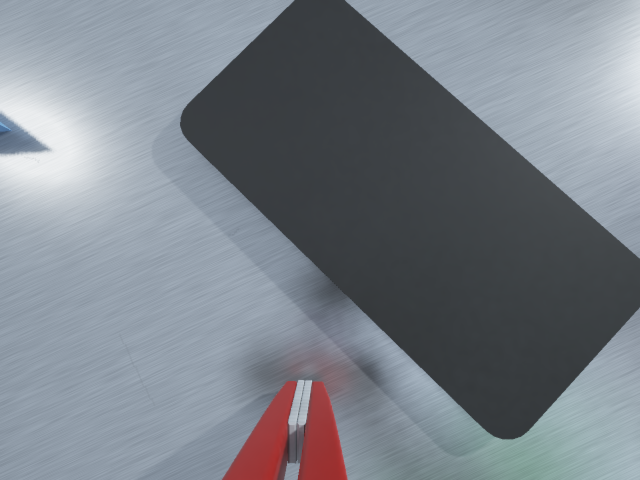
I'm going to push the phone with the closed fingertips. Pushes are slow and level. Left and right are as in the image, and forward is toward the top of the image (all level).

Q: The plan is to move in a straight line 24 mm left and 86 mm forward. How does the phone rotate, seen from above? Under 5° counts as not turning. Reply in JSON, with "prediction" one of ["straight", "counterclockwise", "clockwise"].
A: {"prediction": "clockwise"}

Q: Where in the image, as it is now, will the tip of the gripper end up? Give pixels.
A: (240, 154)

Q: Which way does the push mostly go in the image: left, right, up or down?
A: up

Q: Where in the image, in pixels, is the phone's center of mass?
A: (404, 200)

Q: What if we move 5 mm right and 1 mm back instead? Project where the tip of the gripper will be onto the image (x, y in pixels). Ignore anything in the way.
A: (319, 399)

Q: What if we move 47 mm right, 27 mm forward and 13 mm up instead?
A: (450, 320)
